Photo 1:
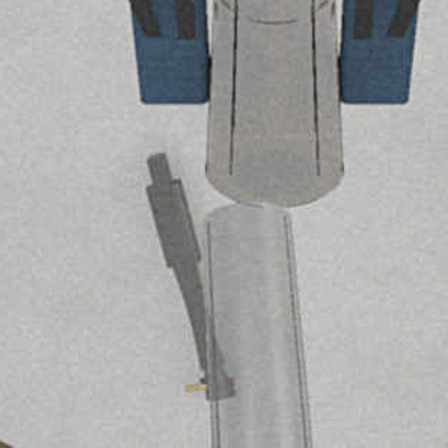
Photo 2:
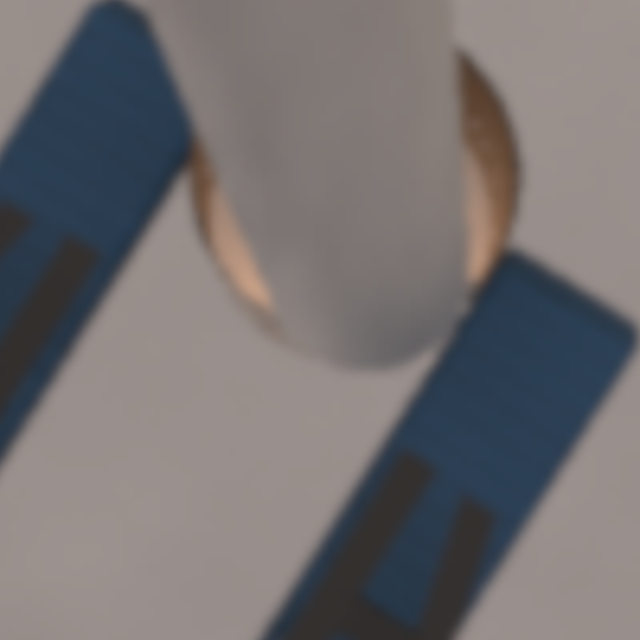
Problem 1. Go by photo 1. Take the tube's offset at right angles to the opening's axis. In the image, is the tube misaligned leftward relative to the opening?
Yes
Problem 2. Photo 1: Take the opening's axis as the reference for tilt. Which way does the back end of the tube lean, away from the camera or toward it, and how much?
Away from the camera, 3 degrees.
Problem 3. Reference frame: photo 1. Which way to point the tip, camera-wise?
Away from the camera.
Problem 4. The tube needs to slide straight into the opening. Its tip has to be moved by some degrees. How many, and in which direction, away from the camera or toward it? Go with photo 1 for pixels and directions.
3 degrees, away from the camera.
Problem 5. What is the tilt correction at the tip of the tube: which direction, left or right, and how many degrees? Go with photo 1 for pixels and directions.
Right, 5°
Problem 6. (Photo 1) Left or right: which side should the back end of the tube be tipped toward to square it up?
Left
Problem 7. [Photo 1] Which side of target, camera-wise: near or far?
Near.
